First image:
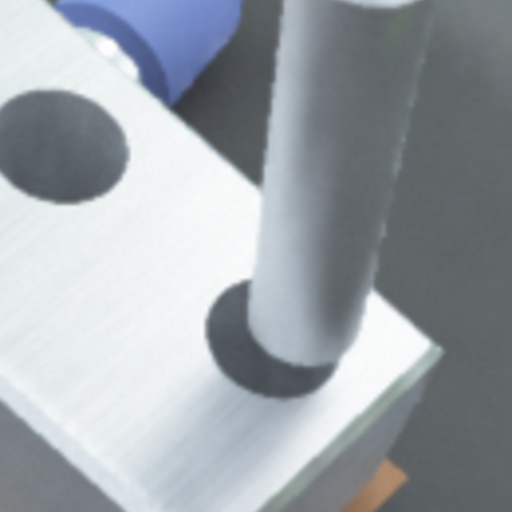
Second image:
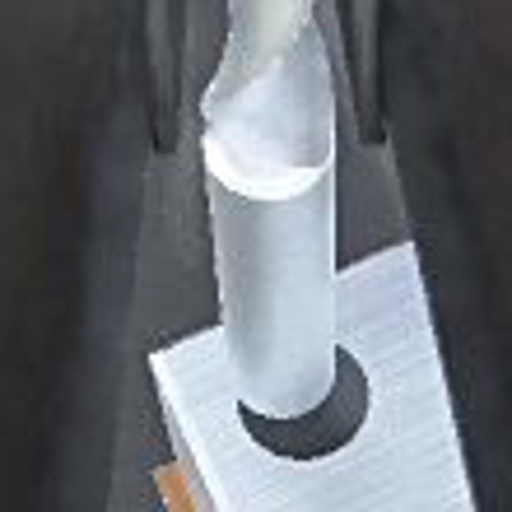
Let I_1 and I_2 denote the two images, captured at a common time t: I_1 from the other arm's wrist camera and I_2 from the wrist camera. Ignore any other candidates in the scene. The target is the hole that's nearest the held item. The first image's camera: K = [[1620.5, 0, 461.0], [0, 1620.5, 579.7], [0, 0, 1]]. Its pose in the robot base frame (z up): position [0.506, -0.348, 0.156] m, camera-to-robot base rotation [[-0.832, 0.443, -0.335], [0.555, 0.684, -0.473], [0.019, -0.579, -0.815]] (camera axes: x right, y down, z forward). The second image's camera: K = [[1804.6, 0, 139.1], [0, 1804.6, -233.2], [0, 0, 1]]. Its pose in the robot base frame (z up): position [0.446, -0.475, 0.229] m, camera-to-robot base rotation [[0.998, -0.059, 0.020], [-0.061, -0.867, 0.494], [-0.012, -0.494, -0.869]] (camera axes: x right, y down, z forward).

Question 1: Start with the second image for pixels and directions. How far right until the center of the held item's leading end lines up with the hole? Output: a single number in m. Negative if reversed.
0.0016
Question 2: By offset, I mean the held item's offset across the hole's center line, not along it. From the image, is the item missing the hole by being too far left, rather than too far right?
Yes
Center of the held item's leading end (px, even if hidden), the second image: (281, 369)
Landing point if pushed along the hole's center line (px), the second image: (284, 386)
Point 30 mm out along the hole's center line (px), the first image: (350, 132)
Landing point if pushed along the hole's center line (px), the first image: (297, 341)
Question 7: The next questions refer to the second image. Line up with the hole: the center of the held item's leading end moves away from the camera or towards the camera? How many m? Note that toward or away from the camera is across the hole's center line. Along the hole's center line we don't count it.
0.0013 m towards
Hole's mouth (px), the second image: (302, 396)
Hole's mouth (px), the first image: (274, 336)
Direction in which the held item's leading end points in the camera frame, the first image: [-0.19, 0.44, 0.88]
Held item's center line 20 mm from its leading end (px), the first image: (329, 177)
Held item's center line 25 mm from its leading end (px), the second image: (274, 247)
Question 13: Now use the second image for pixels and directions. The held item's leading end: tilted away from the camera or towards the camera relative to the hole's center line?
Away
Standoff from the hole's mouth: 0.0031 m
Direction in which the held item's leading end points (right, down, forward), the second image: [0.08, 0.67, 0.74]
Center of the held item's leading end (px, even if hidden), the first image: (304, 324)
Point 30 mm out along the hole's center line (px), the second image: (273, 218)
